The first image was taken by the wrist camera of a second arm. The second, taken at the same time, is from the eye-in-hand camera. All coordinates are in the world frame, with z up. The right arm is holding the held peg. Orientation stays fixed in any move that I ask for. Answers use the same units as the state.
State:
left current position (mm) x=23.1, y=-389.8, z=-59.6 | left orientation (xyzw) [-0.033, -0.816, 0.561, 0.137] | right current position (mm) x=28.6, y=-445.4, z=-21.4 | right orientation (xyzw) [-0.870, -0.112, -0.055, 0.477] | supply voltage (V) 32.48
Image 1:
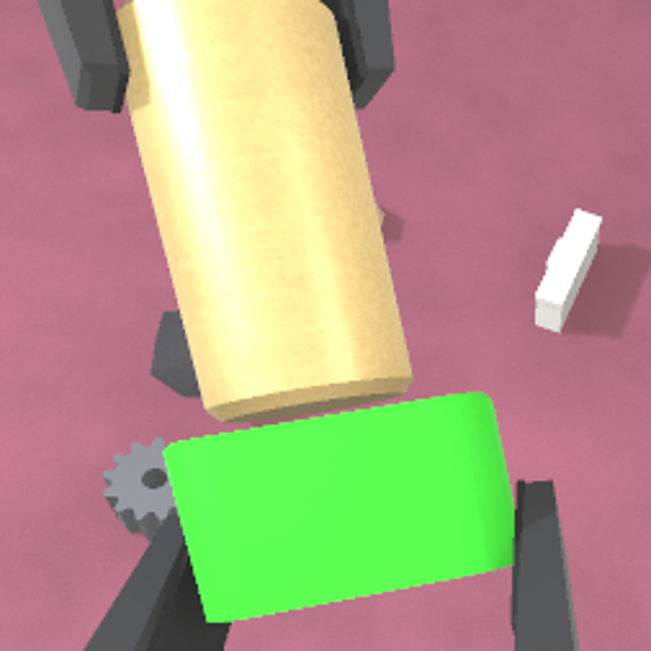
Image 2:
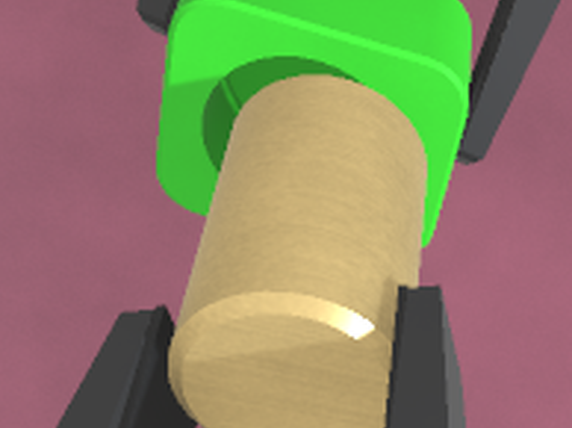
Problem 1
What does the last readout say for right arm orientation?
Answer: [-0.870, -0.112, -0.055, 0.477]
